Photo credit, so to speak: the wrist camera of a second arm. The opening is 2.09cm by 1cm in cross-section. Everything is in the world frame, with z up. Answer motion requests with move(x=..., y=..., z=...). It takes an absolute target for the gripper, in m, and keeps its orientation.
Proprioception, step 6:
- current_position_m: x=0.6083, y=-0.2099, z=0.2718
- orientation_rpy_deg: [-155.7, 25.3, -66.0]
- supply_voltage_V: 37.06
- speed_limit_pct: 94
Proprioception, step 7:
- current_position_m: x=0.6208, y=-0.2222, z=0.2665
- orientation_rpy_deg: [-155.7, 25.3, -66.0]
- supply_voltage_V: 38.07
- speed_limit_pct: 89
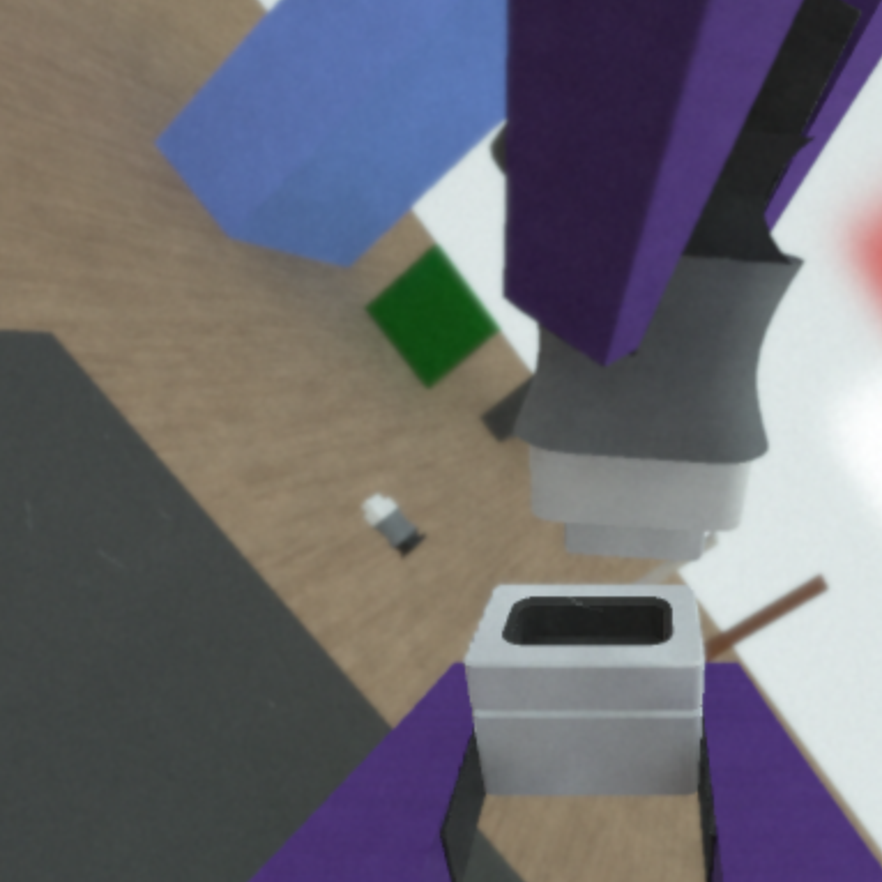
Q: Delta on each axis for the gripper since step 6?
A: x=0.0125, y=-0.0123, z=-0.0053
